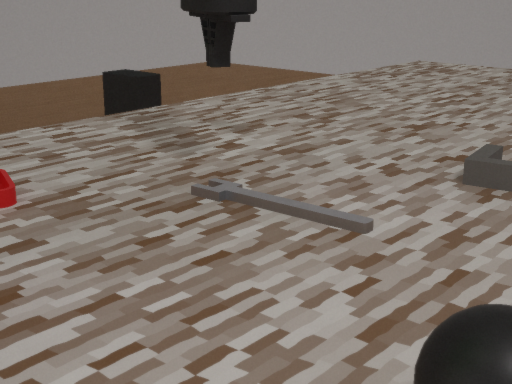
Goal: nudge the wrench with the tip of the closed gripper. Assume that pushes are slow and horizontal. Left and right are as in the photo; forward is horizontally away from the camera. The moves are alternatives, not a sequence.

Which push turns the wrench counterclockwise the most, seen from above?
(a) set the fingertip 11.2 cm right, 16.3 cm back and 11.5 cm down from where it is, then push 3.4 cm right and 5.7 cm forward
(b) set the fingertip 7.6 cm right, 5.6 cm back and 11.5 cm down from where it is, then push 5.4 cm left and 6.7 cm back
(a)

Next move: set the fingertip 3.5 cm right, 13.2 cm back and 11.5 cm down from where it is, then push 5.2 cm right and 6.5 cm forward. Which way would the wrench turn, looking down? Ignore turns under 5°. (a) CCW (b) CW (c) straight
a

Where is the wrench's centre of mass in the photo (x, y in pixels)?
[271, 202]

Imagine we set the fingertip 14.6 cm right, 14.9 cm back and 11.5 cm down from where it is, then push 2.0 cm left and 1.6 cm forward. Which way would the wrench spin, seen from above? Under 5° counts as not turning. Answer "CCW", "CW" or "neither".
neither

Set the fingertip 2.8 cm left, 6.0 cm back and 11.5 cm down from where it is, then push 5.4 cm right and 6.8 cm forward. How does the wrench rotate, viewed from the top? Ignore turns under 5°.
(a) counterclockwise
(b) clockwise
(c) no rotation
b

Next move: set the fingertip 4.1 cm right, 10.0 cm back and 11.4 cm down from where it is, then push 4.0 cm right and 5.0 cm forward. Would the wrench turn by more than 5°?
Yes.
